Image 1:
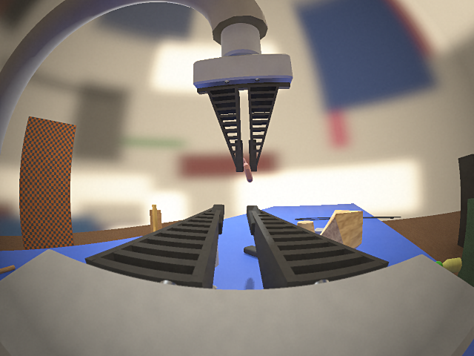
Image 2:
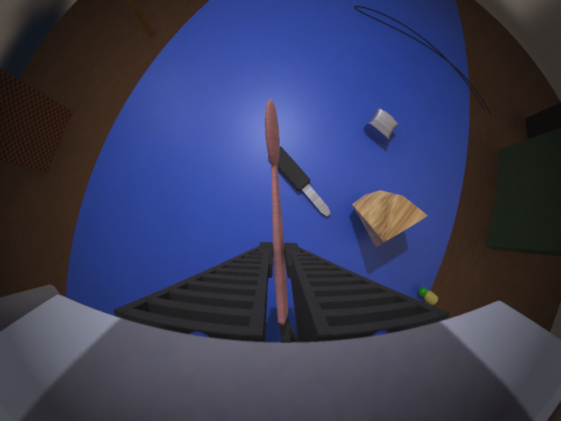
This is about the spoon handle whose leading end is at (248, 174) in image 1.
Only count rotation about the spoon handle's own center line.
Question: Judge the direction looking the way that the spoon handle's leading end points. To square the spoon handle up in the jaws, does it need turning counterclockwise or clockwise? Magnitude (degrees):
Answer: counterclockwise, 12°

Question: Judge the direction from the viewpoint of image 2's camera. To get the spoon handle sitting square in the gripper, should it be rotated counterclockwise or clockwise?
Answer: counterclockwise

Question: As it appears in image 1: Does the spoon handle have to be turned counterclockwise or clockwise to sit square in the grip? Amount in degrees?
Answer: clockwise, 12°

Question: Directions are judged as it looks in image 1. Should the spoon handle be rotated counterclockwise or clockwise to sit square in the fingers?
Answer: clockwise

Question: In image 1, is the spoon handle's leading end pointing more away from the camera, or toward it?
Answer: toward
